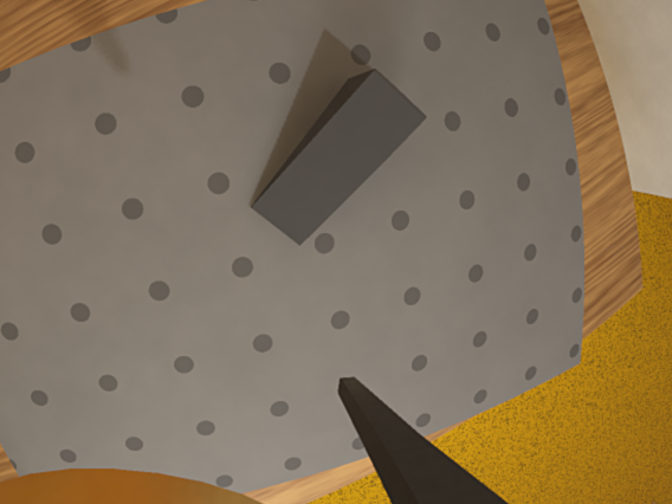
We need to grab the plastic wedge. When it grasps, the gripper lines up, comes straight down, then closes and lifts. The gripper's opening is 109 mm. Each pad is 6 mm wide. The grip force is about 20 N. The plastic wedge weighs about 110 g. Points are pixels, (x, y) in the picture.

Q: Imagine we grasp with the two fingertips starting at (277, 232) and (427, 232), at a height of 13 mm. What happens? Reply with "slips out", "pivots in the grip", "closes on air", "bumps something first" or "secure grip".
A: closes on air
